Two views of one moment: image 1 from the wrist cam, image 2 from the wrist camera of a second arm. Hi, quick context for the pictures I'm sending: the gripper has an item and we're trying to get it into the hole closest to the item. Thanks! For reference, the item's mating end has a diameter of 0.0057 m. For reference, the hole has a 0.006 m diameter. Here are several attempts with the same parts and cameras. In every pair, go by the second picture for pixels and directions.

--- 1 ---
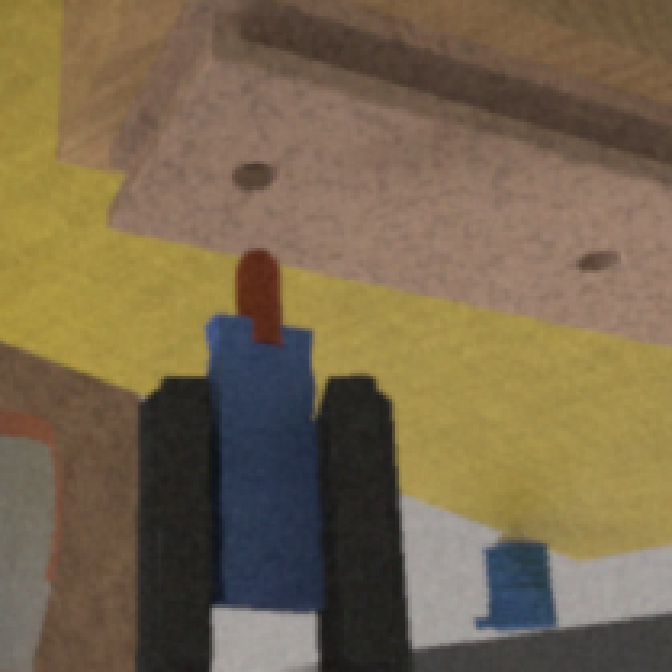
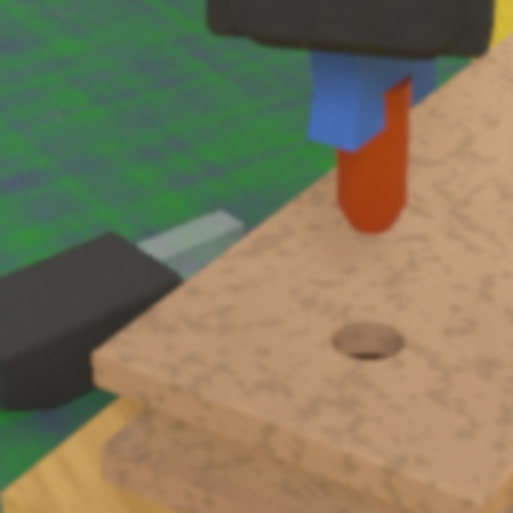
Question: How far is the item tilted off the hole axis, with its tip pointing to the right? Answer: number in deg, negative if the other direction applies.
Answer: 0
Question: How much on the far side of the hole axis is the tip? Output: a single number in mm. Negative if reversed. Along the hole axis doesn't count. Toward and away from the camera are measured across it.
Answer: 0
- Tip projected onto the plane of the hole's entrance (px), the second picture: x=368, y=337

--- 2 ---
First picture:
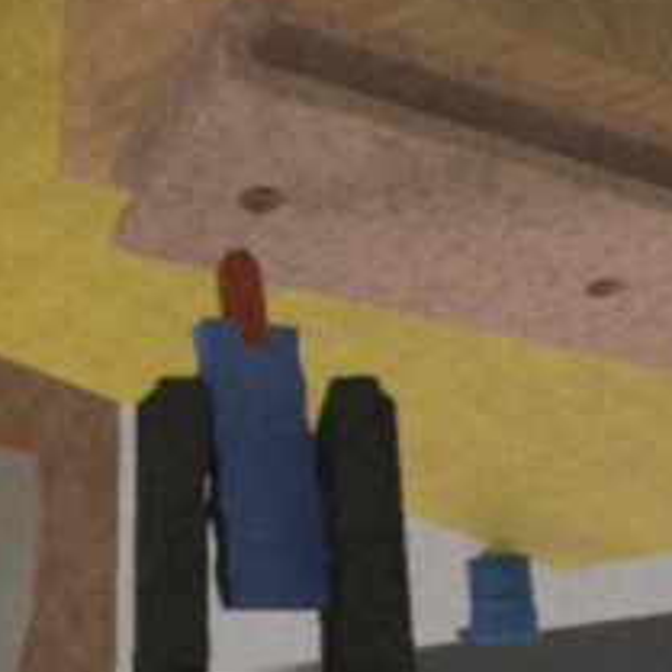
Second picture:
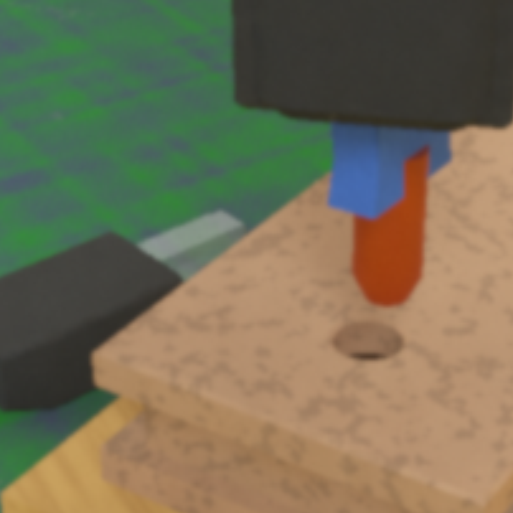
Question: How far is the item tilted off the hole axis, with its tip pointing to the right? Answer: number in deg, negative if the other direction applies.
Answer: -1
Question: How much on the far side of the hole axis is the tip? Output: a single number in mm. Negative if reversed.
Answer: -4
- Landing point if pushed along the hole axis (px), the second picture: x=384, y=363

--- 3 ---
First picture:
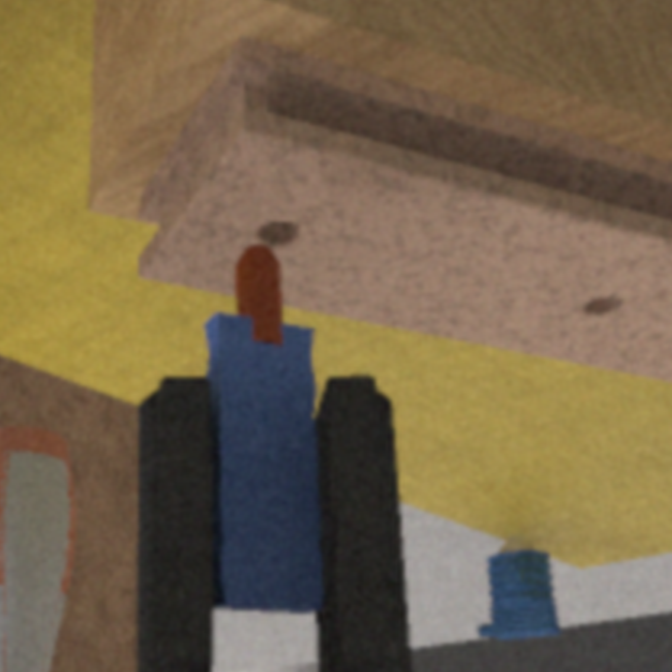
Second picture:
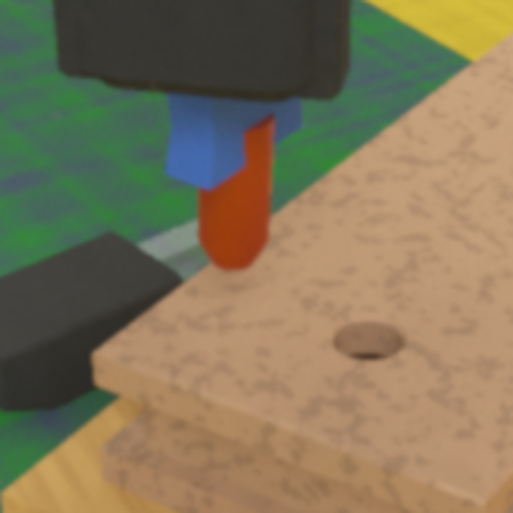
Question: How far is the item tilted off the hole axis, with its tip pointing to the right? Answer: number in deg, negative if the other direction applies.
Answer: -3
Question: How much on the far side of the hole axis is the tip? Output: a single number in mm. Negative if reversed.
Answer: -2
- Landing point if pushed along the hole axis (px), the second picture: x=234, y=350

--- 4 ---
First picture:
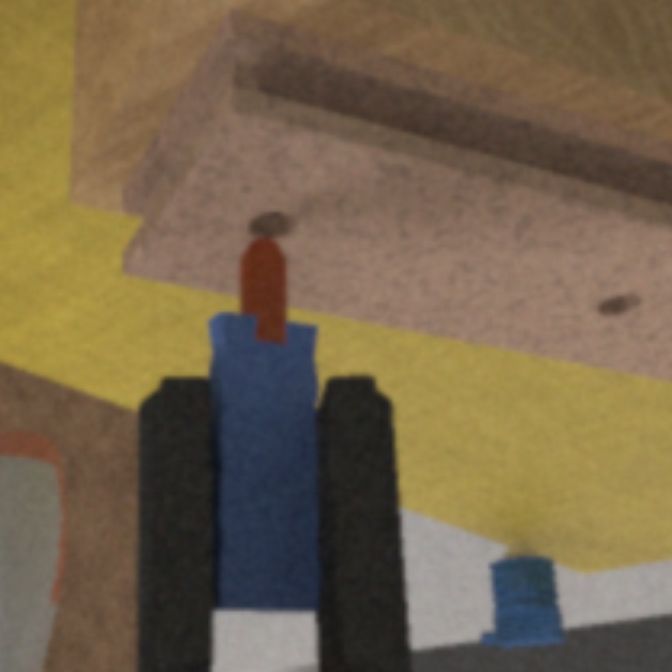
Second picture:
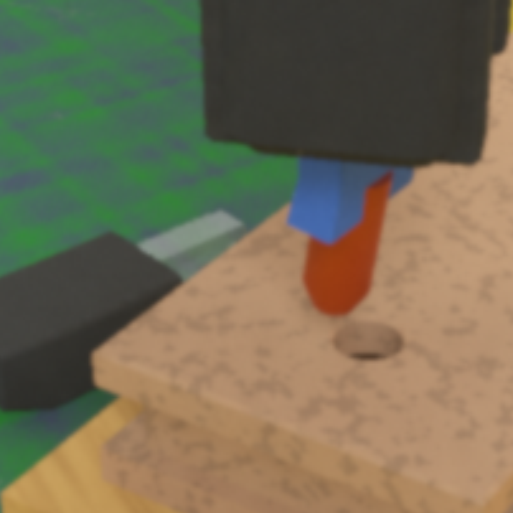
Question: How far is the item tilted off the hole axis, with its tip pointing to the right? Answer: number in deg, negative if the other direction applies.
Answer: -8
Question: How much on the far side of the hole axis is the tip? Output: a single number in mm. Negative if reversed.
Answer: -1
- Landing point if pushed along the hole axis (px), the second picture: x=332, y=344

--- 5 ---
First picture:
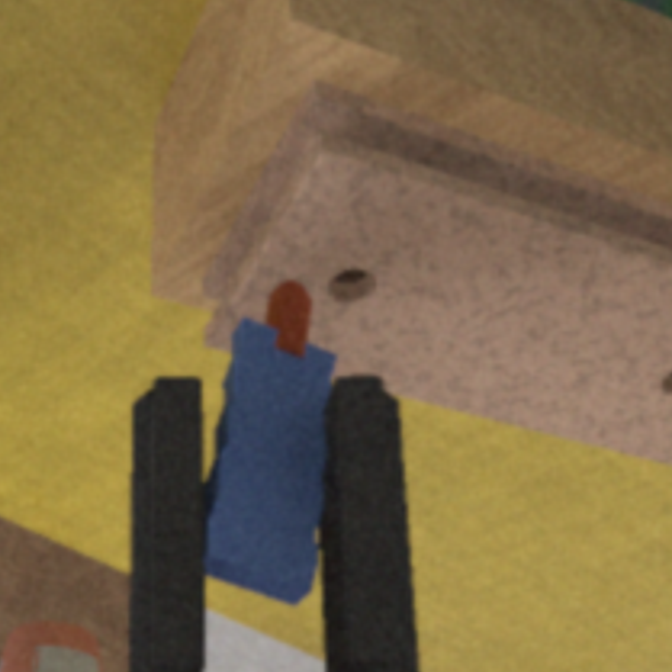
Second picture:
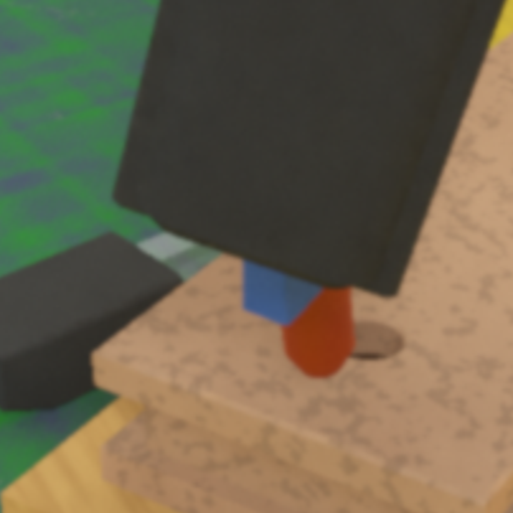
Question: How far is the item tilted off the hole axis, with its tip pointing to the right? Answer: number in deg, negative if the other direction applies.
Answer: +4
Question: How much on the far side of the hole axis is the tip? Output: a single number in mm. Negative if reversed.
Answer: -8
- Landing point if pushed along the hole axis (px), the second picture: x=320, y=392
